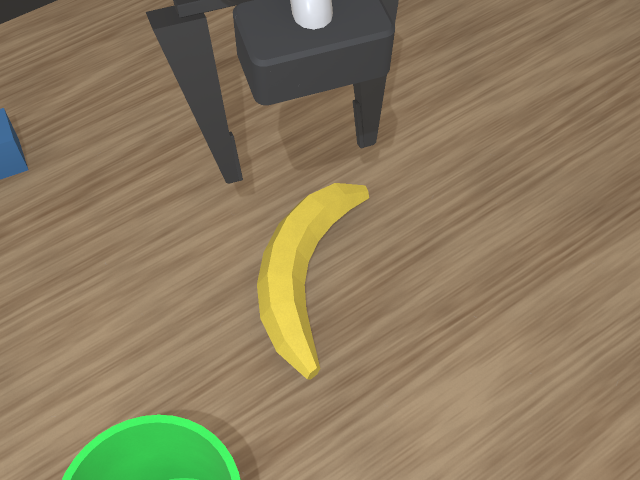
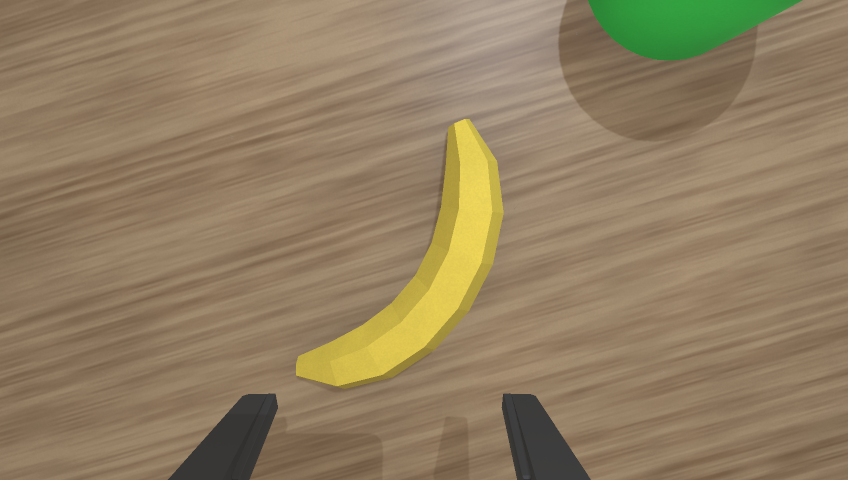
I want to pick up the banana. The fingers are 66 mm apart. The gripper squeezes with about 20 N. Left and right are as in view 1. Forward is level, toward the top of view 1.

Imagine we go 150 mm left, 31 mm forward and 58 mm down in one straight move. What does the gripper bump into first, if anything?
Nothing
